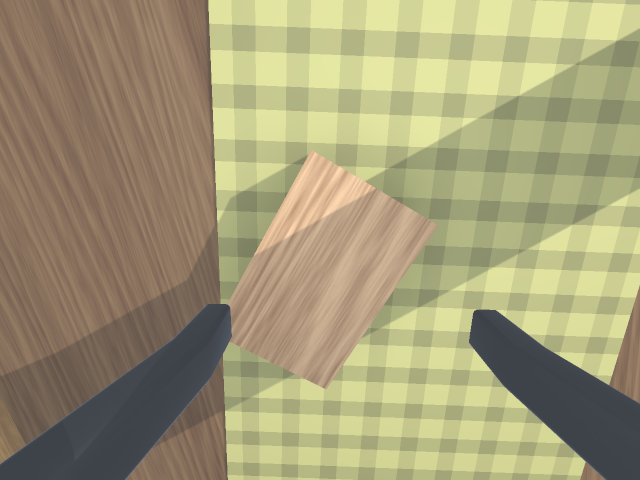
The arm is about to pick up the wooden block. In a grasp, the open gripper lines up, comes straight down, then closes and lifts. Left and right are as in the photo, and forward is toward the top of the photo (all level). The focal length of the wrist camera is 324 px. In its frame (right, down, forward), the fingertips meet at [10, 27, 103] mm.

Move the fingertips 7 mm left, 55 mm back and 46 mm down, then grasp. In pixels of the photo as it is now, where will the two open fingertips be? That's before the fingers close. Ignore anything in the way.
[250, 376] and [403, 379]

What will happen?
It slips out as the fingers close.
